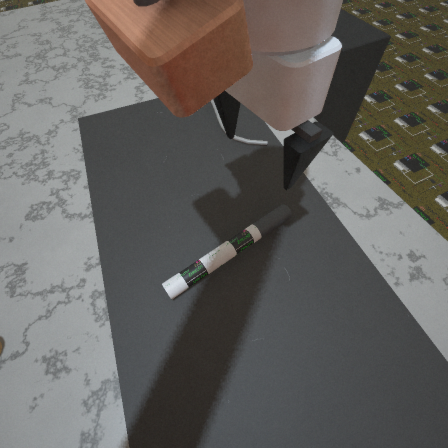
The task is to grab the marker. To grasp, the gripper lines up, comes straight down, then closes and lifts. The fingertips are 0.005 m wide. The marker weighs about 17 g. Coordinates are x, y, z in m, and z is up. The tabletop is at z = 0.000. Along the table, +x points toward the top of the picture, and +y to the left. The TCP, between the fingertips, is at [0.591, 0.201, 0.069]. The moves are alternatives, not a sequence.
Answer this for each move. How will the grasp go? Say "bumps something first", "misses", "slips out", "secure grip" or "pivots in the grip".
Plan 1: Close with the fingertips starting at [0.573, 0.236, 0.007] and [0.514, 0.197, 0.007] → secure grip
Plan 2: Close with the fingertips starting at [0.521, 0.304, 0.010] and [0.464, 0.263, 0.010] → misses
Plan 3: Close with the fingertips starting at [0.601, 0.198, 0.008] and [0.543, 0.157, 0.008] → secure grip
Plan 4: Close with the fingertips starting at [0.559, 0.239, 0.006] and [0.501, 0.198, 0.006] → secure grip
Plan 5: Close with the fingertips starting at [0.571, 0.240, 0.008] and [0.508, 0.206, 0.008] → secure grip
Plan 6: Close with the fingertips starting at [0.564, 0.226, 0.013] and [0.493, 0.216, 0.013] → slips out
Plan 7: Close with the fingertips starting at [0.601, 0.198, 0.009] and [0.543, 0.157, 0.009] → secure grip
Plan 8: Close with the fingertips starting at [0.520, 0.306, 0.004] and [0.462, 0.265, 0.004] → misses
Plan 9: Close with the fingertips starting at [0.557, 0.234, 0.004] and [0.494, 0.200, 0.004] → secure grip
